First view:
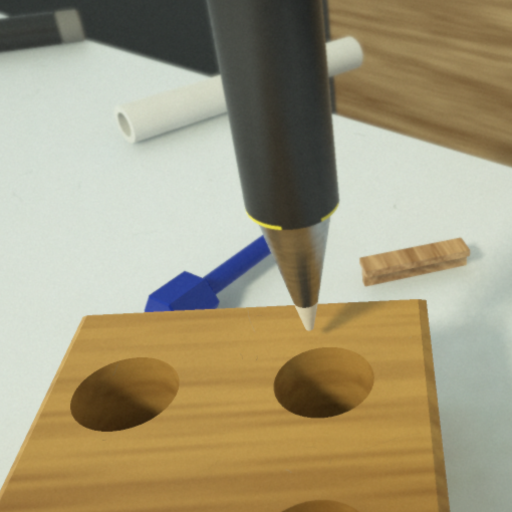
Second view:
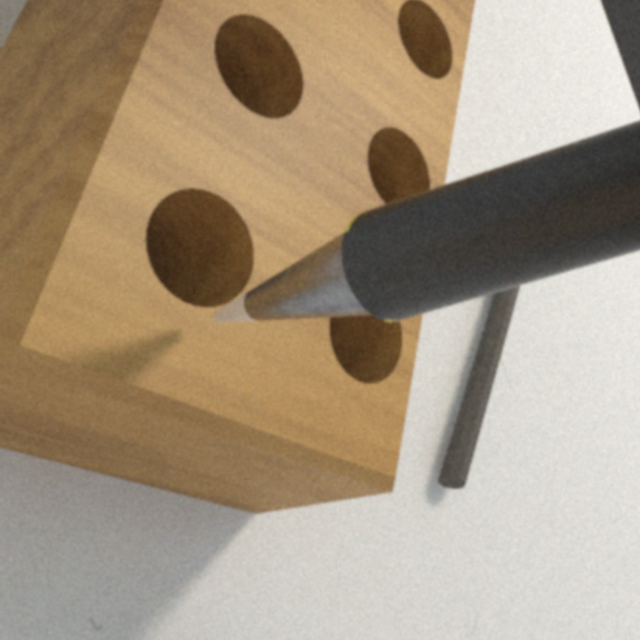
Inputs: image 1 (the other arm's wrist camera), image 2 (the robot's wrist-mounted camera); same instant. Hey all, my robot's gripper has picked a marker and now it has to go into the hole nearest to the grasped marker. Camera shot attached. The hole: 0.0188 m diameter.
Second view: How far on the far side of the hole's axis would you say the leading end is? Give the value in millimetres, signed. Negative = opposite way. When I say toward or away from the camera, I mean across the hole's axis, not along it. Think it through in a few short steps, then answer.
The second view: leading end at (217, 317), hole at (203, 247)
The first view: leading end at (309, 327), hole at (324, 380)
Let g be the gap along the axis, d the offset away from the second view's camera, and s the offset downward in the second view
s ≈ 10.7 mm
In the second view it looks -1.2 mm out along the axis: 0.67 g + 0.74 d - 0.04 s = -1.2
In the first view it looks 10.6 mm out along the axis: 0.72 g - 0.35 d + 0.6 s = 10.6
Solving: g = 3.7 mm, d = -4.4 mm
Answer: -4.4

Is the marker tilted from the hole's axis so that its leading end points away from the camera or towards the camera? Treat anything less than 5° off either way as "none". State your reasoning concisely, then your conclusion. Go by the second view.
If it were straight, the marker would be seen about 42° from end-on
It's seen about 44° from end-on
Its tail end leans 44 - 42 = 2° away from the camera, so its leading end points towards the camera
Answer: none
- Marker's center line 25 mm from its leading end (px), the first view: (295, 225)
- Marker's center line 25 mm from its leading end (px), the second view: (354, 274)
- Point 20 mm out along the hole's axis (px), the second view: (305, 219)
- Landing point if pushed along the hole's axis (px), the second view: (199, 321)
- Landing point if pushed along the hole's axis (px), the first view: (311, 341)
